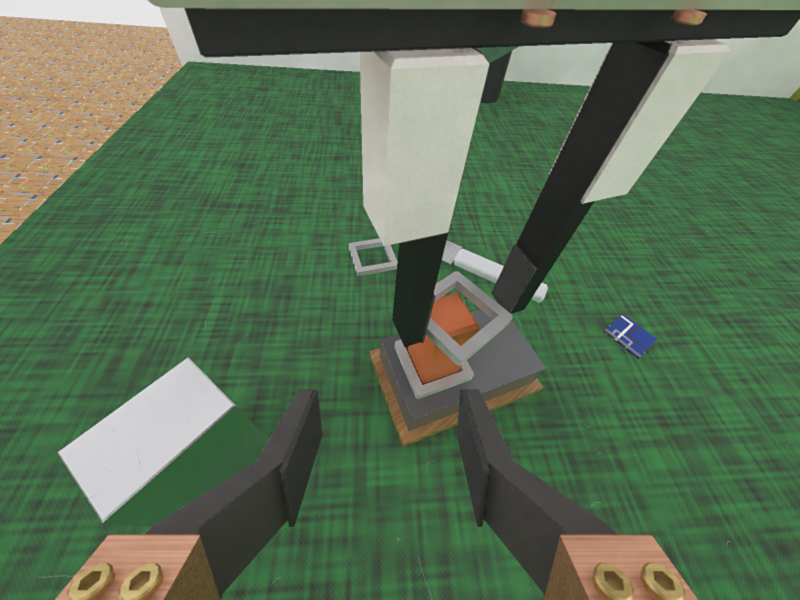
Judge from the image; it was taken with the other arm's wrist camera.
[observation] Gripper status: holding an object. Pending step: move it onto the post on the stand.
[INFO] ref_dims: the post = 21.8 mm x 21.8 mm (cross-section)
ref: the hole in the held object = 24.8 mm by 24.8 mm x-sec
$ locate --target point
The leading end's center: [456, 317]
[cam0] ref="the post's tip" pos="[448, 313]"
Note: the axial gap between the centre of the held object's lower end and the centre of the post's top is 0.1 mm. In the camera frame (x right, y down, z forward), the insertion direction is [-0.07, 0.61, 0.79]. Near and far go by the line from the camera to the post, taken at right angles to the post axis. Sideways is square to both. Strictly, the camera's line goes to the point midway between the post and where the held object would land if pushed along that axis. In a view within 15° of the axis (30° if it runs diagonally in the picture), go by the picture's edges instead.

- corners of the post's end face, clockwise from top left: [422, 303], [456, 293], [475, 323], [439, 334]
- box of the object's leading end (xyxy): [402, 277, 510, 367]
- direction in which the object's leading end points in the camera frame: [-0.07, 0.61, 0.79]
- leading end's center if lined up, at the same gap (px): [448, 312]
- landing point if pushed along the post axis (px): [456, 317]
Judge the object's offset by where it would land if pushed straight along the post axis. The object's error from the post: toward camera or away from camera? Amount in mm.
Toward camera, 1.0 mm.
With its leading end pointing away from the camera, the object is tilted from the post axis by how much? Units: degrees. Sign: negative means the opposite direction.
0
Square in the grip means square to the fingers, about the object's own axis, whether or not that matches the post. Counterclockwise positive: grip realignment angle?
-20°
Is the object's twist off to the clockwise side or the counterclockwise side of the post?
counterclockwise
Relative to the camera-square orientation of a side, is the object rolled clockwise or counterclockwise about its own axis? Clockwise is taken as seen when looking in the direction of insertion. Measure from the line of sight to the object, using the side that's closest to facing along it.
clockwise
